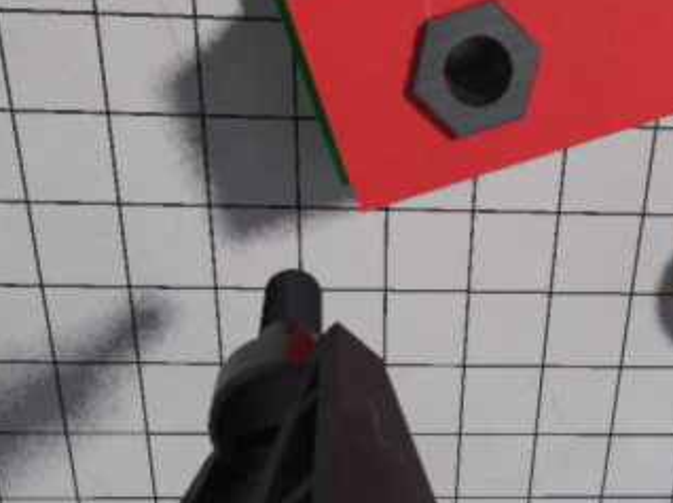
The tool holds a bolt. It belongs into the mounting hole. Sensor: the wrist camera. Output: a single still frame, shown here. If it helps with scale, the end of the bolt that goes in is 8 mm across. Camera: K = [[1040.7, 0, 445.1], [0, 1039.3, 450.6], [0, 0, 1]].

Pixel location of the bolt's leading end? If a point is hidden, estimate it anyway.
[293, 295]
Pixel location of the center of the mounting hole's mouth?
[478, 71]
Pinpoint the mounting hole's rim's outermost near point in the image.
[477, 35]
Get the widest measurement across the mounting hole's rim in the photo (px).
73 px
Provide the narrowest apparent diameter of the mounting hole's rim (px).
68 px
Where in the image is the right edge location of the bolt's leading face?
[322, 293]
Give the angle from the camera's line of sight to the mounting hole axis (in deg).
13 degrees
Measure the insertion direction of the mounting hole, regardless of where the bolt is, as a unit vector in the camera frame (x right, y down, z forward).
[-0.07, -0.52, 0.85]
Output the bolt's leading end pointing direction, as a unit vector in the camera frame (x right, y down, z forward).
[-0.09, -0.50, 0.86]
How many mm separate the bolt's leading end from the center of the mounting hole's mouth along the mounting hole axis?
Unclear from nearly end-on: probably 0 to 11 mm. A look from the side would settle it.
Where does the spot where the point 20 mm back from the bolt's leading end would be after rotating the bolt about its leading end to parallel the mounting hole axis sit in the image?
[284, 362]
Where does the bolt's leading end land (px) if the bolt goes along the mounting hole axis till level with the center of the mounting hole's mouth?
[296, 276]
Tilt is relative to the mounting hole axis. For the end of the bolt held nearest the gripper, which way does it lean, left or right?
right
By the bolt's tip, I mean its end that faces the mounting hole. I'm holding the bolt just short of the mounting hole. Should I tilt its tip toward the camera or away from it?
Toward the camera.
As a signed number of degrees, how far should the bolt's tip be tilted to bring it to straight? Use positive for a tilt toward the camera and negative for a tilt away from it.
+2°
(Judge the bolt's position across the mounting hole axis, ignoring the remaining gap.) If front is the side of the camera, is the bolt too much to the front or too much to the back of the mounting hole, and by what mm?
Too much to the back, 26 mm.
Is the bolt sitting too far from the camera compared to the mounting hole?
Yes
